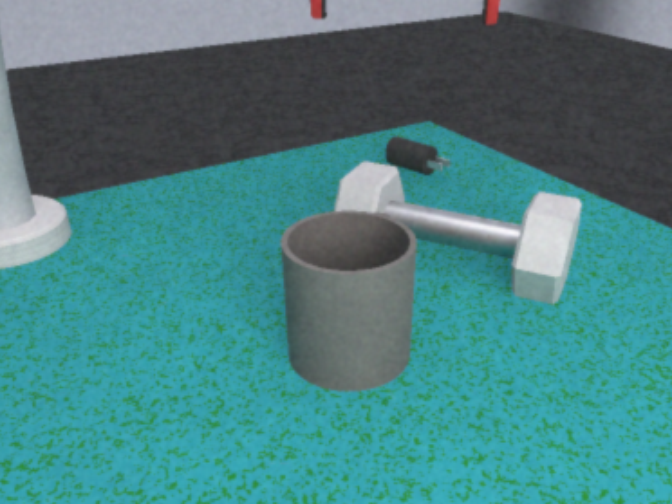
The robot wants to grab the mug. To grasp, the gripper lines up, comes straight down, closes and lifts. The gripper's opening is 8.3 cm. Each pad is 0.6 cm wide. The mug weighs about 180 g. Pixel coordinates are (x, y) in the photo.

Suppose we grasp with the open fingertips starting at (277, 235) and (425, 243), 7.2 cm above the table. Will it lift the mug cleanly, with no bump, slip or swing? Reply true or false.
true
